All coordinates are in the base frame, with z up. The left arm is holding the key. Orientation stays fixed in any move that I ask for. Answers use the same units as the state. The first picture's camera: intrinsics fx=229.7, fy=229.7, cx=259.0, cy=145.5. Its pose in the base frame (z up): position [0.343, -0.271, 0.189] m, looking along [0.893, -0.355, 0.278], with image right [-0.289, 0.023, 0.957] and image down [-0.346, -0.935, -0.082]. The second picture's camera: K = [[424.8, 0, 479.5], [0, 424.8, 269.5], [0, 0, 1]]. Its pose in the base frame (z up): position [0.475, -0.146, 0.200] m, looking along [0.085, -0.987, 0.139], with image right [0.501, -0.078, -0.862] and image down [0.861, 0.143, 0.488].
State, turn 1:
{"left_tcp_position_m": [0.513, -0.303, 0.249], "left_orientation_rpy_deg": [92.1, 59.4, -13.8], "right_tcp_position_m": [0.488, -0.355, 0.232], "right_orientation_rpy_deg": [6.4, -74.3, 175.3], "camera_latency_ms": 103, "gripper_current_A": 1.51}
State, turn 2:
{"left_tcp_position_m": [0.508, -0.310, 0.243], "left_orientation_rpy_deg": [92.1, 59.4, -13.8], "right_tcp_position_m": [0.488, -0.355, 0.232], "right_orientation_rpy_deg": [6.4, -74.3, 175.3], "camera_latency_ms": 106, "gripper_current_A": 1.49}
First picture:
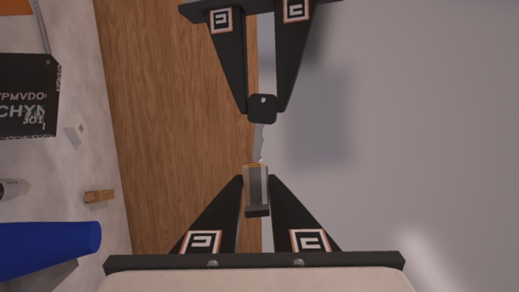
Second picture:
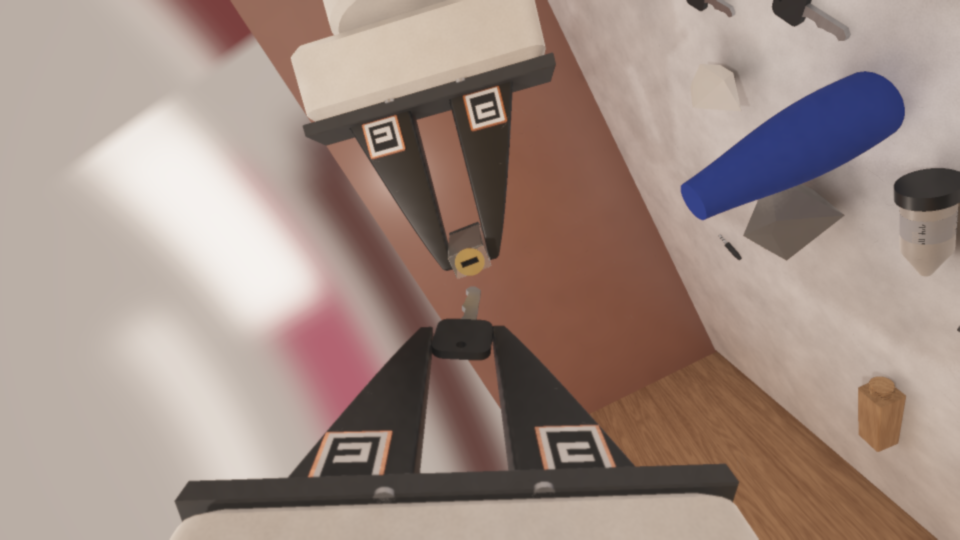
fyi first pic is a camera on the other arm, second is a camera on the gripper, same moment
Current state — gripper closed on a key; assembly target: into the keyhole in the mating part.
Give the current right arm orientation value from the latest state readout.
[6.4, -74.3, 175.3]
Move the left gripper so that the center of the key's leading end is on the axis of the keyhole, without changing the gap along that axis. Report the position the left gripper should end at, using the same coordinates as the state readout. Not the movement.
[0.496, -0.306, 0.237]
